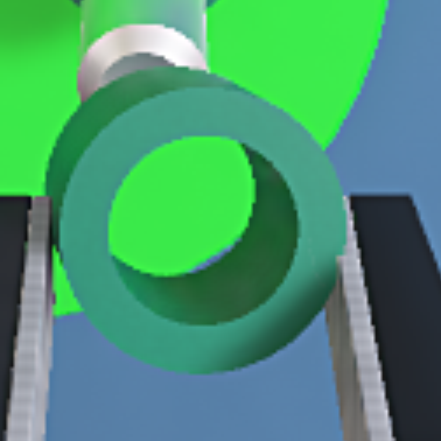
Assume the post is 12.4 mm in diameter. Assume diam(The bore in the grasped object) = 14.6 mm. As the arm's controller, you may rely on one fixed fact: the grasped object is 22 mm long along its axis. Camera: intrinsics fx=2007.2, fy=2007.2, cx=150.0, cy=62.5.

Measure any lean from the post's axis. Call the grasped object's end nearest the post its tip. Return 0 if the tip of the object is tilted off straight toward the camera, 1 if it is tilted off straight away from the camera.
1
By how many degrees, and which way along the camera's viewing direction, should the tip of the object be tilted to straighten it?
21° toward the camera
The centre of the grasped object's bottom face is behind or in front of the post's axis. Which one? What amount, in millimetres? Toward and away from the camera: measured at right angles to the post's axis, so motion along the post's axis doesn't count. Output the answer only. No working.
behind, 3 mm
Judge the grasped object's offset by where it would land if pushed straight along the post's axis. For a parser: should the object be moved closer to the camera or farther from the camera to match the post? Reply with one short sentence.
It should be moved closer to the camera.
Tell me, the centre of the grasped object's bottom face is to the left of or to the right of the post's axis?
right
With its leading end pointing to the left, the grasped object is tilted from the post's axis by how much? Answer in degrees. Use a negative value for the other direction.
6
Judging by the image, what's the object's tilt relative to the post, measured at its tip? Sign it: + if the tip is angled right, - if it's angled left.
-6°
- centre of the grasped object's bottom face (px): (170, 192)
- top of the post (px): (143, 93)
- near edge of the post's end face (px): (142, 52)
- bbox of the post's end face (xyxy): [98, 52, 188, 134]
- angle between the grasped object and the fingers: 22°
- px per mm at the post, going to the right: 10.8
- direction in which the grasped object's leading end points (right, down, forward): [-0.11, -0.07, 0.99]
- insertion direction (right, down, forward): [0.00, -0.42, 0.91]
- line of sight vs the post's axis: 26°
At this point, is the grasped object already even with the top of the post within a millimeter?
no
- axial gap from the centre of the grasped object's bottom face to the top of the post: 14 mm
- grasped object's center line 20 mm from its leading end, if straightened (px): (173, 315)
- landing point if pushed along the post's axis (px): (169, 120)
